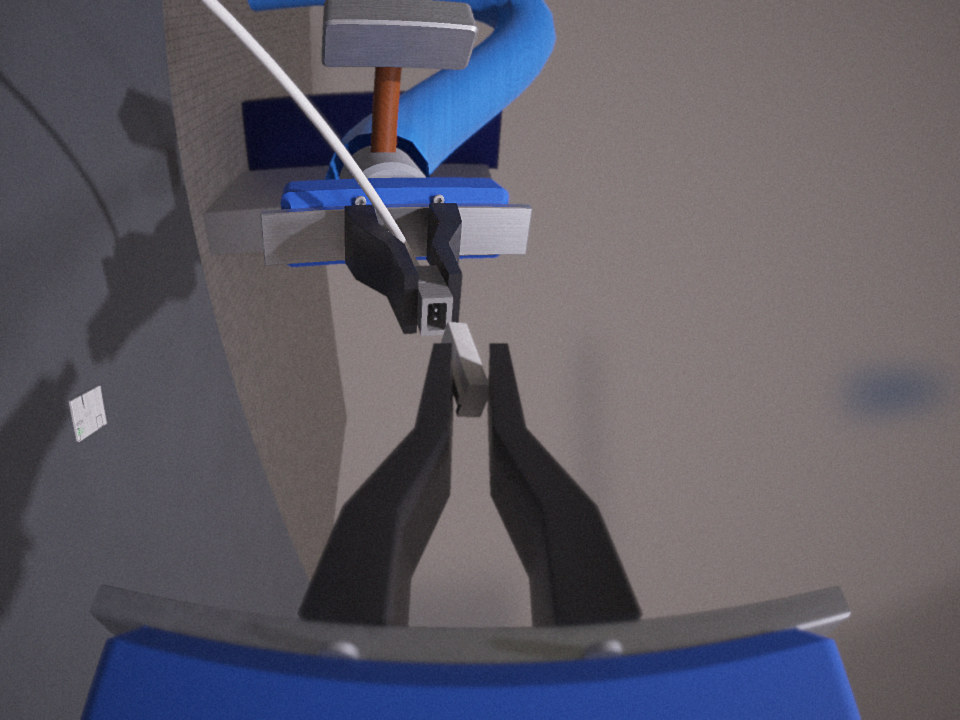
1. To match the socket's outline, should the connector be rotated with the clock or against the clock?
against

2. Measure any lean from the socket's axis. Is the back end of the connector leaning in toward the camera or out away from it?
away

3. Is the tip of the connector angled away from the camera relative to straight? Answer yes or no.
no

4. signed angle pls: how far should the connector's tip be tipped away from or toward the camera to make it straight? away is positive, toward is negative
+6°

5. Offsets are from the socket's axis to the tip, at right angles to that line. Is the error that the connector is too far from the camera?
No

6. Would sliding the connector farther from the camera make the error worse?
No

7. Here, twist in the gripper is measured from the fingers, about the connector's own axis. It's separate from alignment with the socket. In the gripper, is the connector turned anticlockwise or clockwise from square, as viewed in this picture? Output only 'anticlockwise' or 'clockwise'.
clockwise

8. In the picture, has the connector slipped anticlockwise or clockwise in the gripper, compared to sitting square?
clockwise

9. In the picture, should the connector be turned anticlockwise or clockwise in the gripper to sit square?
anticlockwise

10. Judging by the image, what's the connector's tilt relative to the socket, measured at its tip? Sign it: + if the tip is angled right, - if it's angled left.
3°

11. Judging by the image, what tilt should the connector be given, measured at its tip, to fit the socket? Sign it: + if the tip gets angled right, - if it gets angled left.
-3°

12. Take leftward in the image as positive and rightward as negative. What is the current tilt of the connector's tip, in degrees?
-3°

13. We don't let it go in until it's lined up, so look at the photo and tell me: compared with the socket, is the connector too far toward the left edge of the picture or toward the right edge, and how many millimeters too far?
Toward the right edge, 2 mm

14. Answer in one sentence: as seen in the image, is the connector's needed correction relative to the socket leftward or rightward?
Its needed correction is leftward.

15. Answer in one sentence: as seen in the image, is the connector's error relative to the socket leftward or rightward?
Its error is rightward.
